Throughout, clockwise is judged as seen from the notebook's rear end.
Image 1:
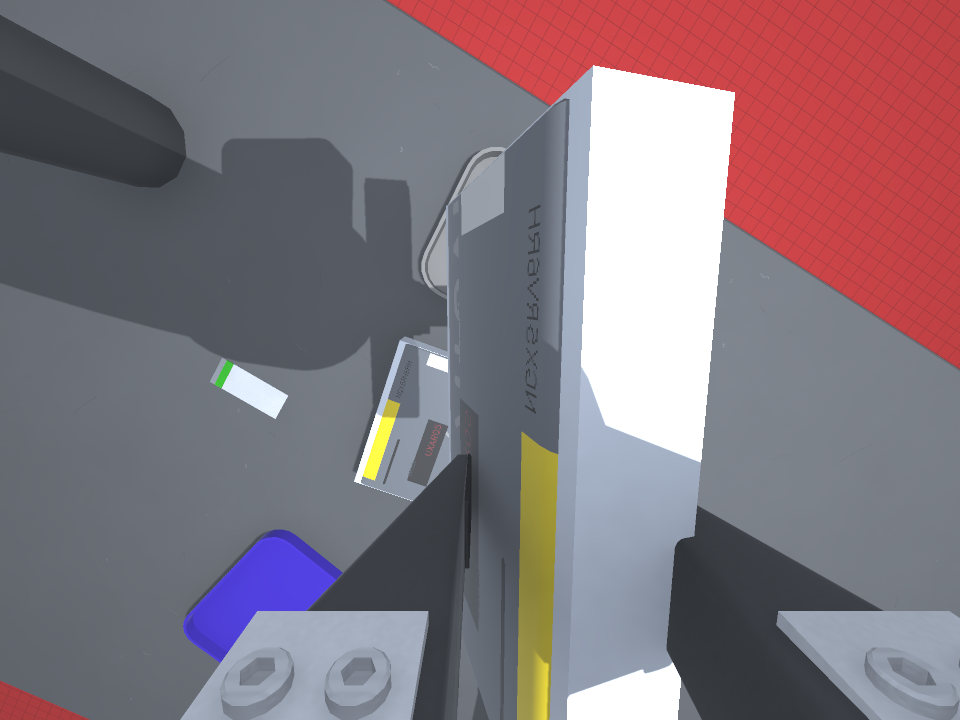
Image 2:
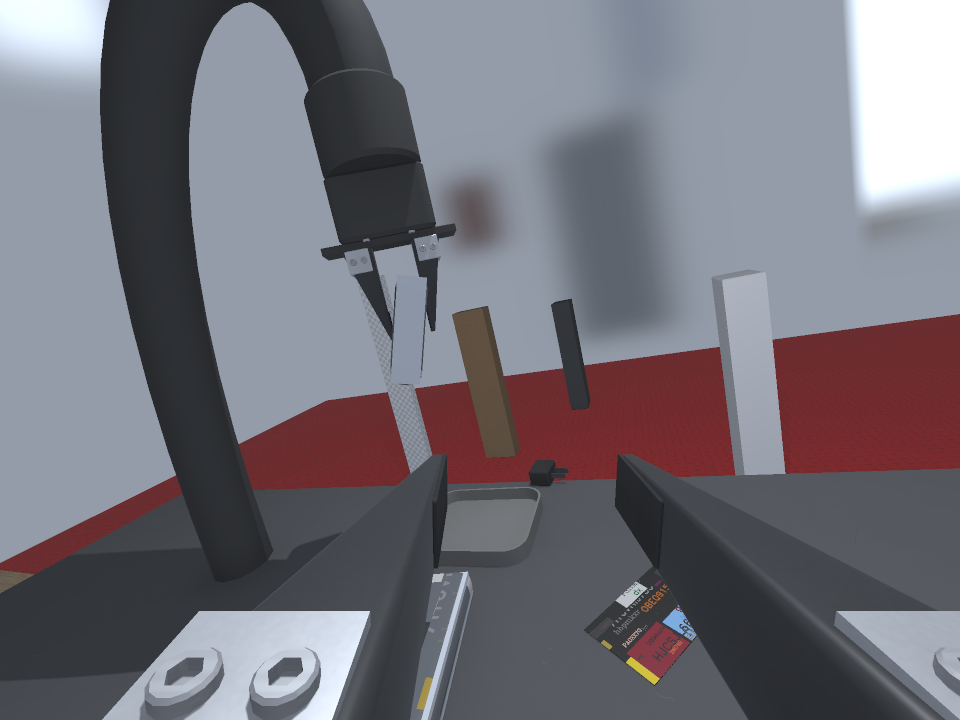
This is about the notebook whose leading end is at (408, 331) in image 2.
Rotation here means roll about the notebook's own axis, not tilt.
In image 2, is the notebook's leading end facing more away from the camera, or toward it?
Toward
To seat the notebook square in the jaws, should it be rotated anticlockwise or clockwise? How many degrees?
17° clockwise
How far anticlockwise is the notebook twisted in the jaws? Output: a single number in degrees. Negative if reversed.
17
